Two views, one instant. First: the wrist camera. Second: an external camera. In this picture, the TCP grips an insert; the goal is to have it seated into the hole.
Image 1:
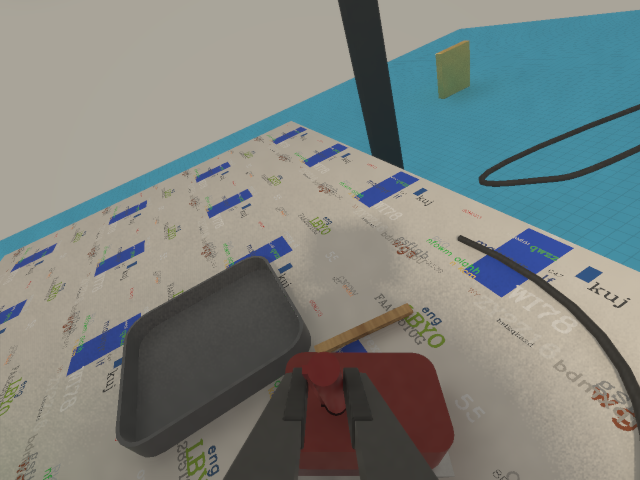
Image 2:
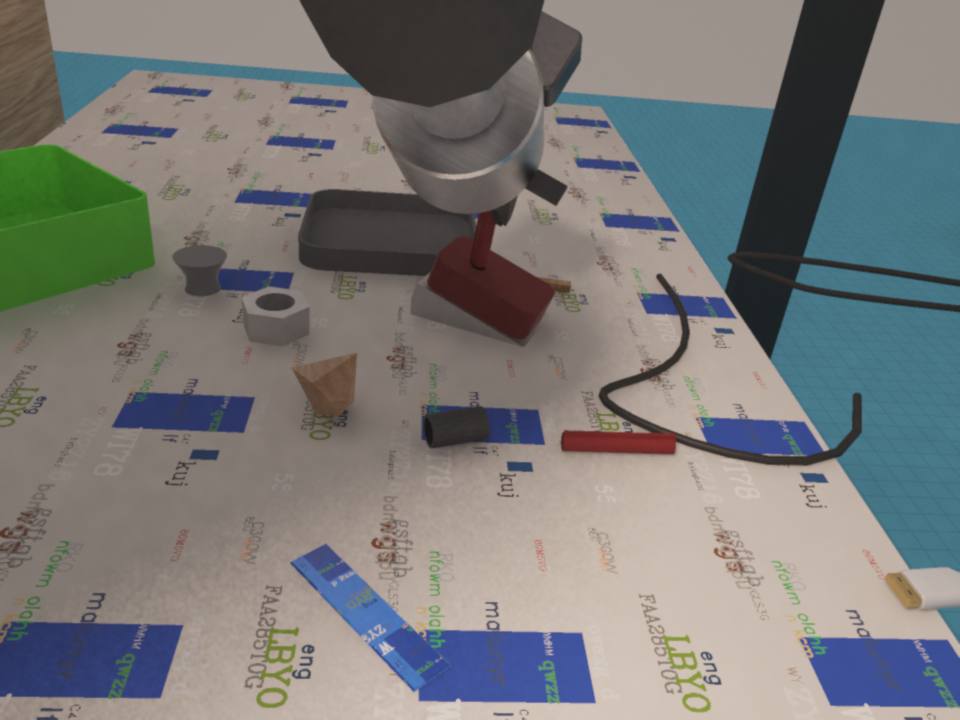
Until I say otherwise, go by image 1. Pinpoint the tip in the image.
(336, 400)
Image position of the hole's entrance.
(335, 403)
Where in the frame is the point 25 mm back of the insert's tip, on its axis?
(332, 391)
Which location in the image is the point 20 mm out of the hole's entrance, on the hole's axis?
(337, 383)
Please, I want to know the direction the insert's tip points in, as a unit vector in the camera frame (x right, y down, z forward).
[0.11, 0.58, 0.81]
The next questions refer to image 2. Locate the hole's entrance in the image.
(478, 265)
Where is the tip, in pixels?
(479, 262)
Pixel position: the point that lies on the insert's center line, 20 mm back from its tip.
(484, 240)
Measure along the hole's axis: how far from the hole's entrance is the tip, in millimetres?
3.0 mm
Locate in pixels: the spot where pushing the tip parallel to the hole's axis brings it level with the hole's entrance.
(478, 265)
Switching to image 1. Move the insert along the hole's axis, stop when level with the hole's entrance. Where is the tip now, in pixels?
(336, 403)
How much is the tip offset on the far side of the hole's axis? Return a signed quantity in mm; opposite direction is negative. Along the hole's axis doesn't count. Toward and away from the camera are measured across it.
0.0
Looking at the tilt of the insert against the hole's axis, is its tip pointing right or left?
right
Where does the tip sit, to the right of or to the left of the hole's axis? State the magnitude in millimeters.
0.1 mm right
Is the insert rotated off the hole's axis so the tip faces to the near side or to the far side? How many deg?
17° to the far side
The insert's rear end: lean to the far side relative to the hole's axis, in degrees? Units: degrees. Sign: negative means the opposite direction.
-17
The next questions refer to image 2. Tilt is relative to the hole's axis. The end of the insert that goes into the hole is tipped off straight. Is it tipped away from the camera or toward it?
away
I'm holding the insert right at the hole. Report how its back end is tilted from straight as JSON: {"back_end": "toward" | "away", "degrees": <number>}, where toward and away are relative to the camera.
{"back_end": "toward", "degrees": 15}
